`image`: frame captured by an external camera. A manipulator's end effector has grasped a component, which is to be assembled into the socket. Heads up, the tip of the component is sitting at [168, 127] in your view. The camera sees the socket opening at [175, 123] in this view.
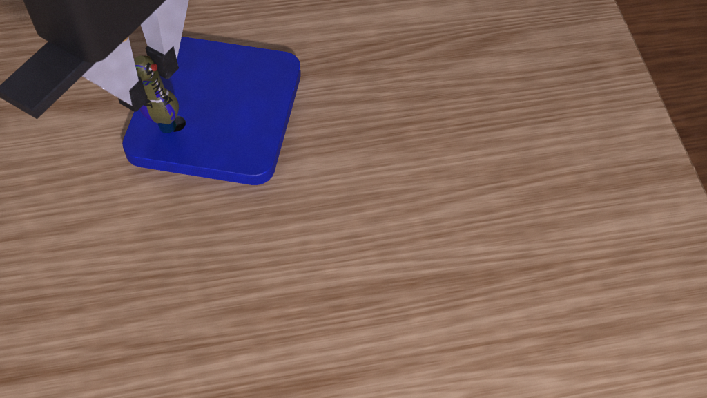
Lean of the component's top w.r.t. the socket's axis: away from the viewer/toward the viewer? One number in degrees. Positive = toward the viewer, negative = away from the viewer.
-5
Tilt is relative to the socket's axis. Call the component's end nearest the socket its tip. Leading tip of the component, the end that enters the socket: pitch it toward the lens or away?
Away
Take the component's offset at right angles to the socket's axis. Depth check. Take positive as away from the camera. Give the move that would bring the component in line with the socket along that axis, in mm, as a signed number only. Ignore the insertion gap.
+1.5
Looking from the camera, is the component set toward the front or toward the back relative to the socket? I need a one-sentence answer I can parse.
It is set toward the front.
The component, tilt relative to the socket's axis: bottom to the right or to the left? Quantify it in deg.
right, 5°
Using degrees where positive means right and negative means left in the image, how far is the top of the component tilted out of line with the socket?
-5°
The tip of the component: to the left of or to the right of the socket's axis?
left
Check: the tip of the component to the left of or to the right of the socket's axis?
left
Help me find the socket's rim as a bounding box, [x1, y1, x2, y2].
[166, 116, 185, 131]
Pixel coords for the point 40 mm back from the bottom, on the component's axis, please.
[144, 71]
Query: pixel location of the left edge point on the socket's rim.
[166, 126]
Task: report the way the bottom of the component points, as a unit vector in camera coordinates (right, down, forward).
[0.10, 0.57, 0.81]
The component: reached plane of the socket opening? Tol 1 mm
yes
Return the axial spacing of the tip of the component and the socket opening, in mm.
0.7 mm
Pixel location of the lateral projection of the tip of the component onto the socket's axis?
[175, 122]
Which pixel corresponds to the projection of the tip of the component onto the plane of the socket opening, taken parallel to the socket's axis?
[168, 127]
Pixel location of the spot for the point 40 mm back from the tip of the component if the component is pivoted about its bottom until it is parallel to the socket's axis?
[153, 74]
